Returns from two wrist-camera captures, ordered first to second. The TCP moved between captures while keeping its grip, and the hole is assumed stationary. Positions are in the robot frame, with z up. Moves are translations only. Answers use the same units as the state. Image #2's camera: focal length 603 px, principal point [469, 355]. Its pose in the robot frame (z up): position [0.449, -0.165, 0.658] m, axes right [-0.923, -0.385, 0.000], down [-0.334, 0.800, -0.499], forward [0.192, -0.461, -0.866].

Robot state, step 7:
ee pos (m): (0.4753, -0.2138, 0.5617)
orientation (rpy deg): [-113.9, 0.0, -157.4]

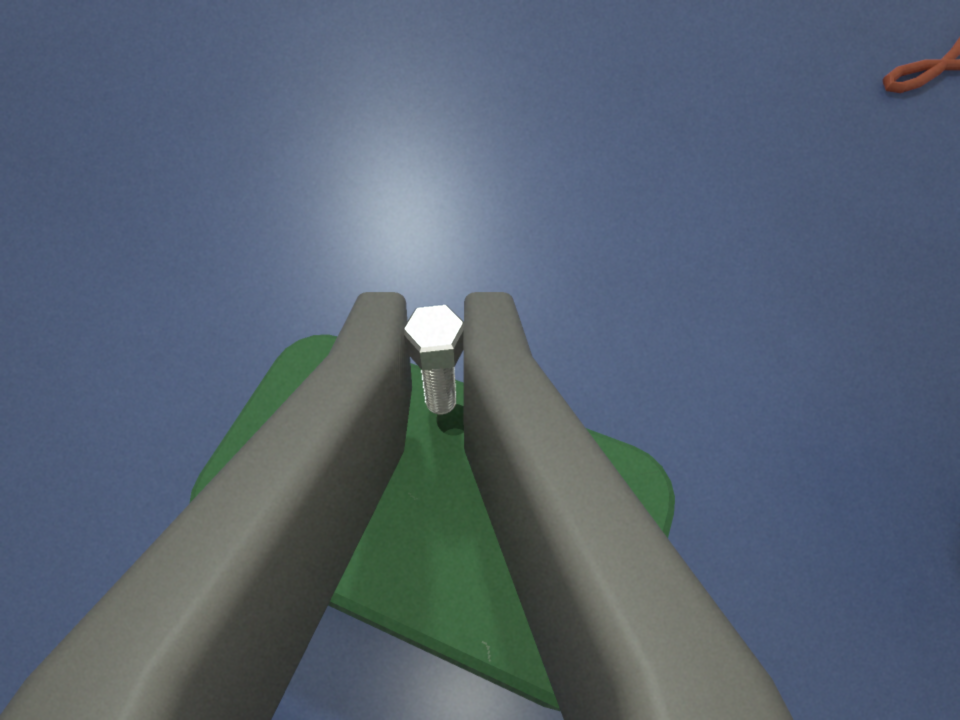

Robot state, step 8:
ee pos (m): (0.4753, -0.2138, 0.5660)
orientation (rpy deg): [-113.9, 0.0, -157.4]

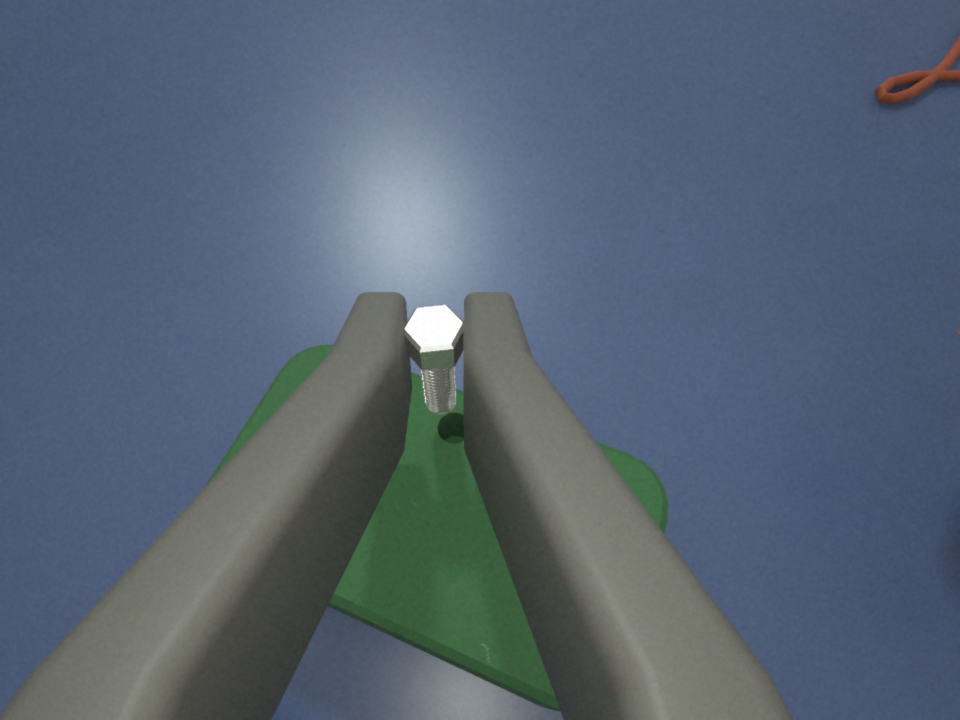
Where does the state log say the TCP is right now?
(0.4753, -0.2138, 0.5660)
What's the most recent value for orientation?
[-113.9, 0.0, -157.4]
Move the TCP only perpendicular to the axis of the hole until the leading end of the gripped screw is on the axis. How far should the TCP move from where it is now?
(-0.0033, 0.0015, 0.0000)
